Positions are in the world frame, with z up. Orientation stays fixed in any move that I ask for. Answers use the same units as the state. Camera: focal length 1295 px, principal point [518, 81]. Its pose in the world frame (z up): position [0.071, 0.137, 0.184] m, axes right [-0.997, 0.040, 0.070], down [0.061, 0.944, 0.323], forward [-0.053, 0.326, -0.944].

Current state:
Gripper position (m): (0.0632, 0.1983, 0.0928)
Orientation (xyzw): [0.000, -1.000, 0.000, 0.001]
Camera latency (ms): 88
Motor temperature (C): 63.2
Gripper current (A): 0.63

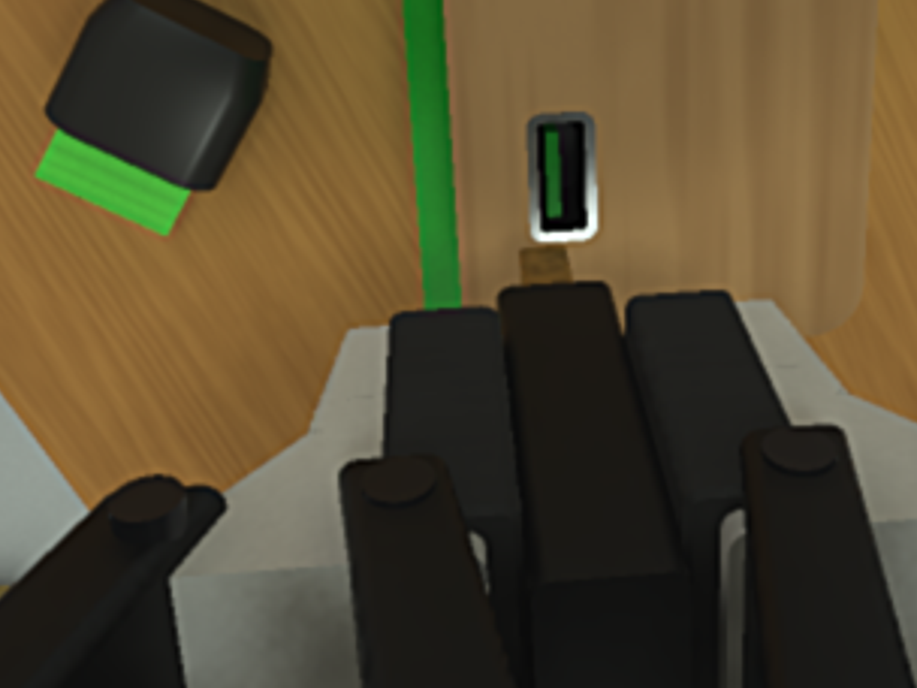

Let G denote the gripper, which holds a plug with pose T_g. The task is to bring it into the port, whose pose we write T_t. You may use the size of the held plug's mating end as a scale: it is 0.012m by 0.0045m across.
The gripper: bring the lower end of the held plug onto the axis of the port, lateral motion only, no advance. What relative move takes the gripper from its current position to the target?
(-0.0034, -0.0065, 0.0000)
